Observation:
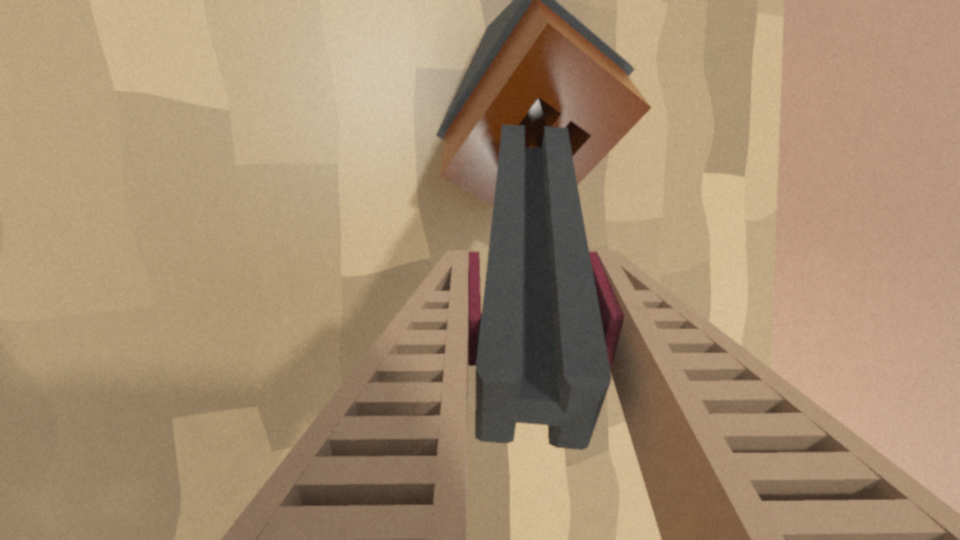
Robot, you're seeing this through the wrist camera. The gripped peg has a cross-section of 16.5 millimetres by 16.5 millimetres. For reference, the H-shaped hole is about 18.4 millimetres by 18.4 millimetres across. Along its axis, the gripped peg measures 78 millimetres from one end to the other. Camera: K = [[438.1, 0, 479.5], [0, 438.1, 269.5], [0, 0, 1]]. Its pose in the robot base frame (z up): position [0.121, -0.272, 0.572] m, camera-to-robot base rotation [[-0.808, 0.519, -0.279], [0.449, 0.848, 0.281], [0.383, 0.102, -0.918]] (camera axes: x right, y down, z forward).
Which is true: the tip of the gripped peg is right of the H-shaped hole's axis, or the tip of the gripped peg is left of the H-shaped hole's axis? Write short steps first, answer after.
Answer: Tip at [531, 154], H-shaped hole at [543, 144]
Gap along the axis ≈ 4.4 mm
Pushed straight in, it lands at [530, 146]
Its miss has a component of 14.0 px left
Scale that way ≈ 3.71 px/mm
Offset = 14.0 / 3.71 = 3.8 mm
Answer: Left
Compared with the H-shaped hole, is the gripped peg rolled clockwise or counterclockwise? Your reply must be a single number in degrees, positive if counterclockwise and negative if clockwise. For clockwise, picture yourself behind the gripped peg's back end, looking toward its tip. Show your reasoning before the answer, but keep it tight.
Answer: Across its tip, its midline runs from [504, 153] to [558, 155]
Matched to the H-shaped hole, that would run from [510, 139] to [552, 169]
So it's rolled about 34° counterclockwise
Answer: 34
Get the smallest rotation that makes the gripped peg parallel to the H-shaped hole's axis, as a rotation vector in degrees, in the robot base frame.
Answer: [-3, -3, 4]
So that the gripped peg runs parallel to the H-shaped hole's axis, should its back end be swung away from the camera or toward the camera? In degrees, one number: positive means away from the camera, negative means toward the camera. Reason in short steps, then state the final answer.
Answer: Tip at [531, 154]
50 mm back along its center line: [534, 277]
If it were straight, that would be at [559, 285]
The difference has a component of 12.8 px toward the camera
At about 3.89 px/mm, that's 12.8 / 3.89 = 3.3 mm
Its back end leans asin(3.3 / 50) = 4° that way, so its tip points away from the camera
Answer: 4
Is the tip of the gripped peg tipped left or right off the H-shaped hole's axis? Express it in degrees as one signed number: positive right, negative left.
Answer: 5
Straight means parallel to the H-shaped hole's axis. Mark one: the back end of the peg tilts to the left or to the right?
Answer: left
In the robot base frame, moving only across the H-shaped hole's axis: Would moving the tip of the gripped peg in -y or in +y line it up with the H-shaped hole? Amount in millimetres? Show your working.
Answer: Move right ≈ 3.8 mm, along [-0.84, 0.18, 0.52]
Move away from the camera ≈ 0.3 mm, along [-0.05, 0.91, -0.41]
y: 3.8 × 0.18 + 0.3 × 0.91 = 1.0 mm
Answer: +y, 1.0 mm
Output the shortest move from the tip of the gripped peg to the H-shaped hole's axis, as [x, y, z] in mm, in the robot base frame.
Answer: [-3.2, 1.0, 1.8]
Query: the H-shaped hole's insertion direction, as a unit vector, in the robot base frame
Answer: [-0.55, -0.37, -0.75]
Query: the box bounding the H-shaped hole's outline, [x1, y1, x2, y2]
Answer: [497, 101, 591, 181]
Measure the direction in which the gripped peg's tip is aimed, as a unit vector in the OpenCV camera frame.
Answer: [0.08, -0.64, 0.76]
